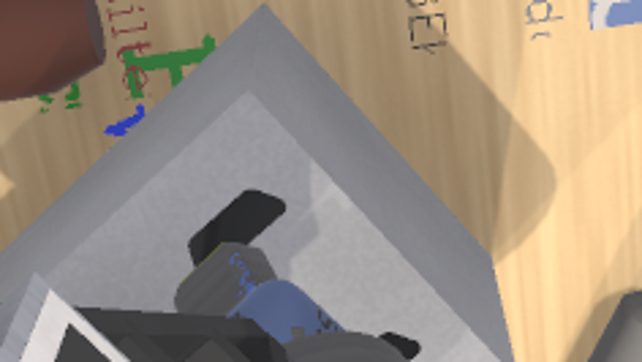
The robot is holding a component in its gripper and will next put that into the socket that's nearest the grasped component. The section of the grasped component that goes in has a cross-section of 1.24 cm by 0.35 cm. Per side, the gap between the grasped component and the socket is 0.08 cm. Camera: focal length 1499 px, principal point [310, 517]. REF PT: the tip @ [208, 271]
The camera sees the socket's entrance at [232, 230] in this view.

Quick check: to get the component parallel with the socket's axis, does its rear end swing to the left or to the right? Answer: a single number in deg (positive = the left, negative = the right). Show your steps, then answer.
Tip at [208, 271]
10 mm back along its center line: [227, 312]
If it were straight, that would be at [201, 308]
The difference has a component of 26.2 px to the right
At about 9.54 px/mm, that's 26.2 / 9.54 = 2.7 mm
Its rear end leans asin(2.7 / 10) = 16° that way, so its tip points to the left
Final answer: 16
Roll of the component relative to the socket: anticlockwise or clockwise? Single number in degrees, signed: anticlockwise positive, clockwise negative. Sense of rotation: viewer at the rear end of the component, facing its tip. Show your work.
Across its tip, its midline runs from [178, 300] to [239, 241]
Matched to the socket, that would run from [178, 300] to [239, 241]
So it's rolled about 0°
Final answer: 0
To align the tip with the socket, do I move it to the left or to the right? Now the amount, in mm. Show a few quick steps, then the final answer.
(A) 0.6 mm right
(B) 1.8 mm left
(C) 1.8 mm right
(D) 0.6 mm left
Tip at [208, 271], socket at [232, 230]
Gap along the axis ≈ 11.6 mm
Pushed straight in, it lands at [216, 232]
Its miss has a component of 15.2 px to the left
Scale that way ≈ 8.56 px/mm
Offset = 15.2 / 8.56 = 1.8 mm
Final answer: C
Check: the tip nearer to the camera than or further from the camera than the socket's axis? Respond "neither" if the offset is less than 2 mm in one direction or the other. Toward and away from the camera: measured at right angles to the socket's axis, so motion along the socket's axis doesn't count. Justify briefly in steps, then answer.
Tip at [208, 271], socket at [232, 230]
Gap along the axis ≈ 11.6 mm
Pushed straight in, it lands at [216, 232]
Its miss has a component of 5.6 px further from the camera
Scale that way ≈ 8.06 px/mm
Offset = 5.6 / 8.06 = 0.7 mm
Final answer: neither
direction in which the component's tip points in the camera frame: [-0.25, -0.56, 0.79]
